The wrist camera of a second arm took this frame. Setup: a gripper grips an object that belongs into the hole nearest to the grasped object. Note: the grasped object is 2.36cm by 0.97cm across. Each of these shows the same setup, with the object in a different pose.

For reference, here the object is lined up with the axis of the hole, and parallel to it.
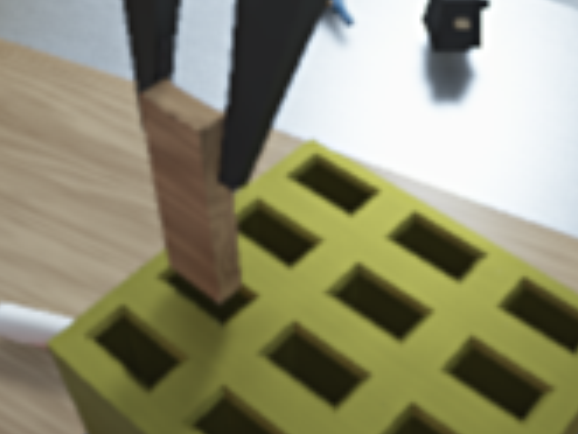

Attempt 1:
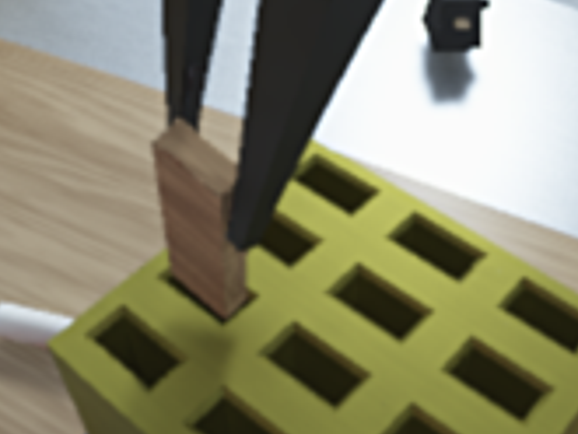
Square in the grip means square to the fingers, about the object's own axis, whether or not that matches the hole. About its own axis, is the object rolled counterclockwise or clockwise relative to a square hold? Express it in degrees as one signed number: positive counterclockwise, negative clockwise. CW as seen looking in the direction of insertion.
+18
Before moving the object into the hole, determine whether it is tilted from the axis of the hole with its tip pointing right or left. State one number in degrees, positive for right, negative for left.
-2
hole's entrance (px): (206, 286)
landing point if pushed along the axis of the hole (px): (210, 300)

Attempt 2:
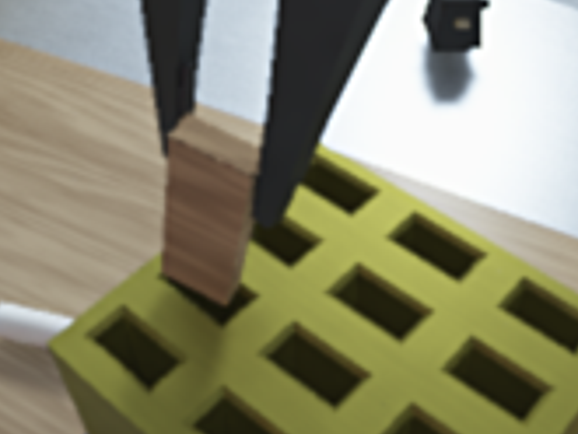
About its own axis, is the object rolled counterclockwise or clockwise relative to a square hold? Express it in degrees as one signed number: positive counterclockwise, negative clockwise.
+17
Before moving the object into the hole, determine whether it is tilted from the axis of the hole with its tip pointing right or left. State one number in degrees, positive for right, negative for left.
-8
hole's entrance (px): (206, 286)
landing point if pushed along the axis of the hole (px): (201, 283)

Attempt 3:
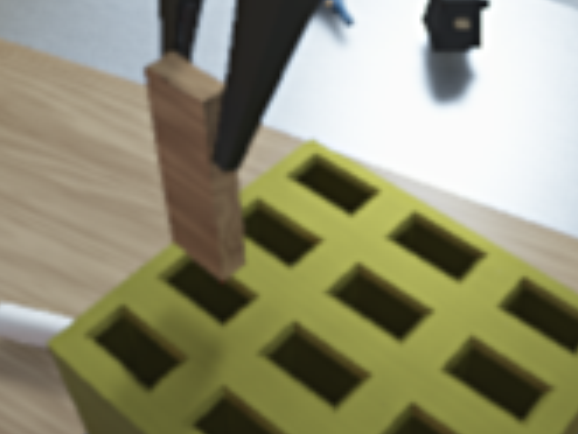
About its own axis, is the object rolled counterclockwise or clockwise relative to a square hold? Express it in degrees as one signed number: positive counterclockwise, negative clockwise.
+15
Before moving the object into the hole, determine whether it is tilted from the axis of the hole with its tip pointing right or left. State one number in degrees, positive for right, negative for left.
0
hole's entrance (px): (206, 286)
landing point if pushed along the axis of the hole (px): (212, 279)

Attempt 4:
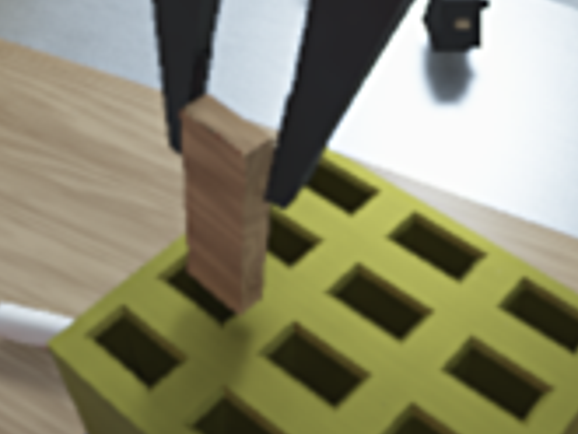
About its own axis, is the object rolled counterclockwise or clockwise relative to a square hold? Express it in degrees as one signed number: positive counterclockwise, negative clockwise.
-10
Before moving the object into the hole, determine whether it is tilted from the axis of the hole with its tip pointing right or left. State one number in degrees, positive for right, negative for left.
-4
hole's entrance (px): (206, 286)
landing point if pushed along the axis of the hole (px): (226, 297)
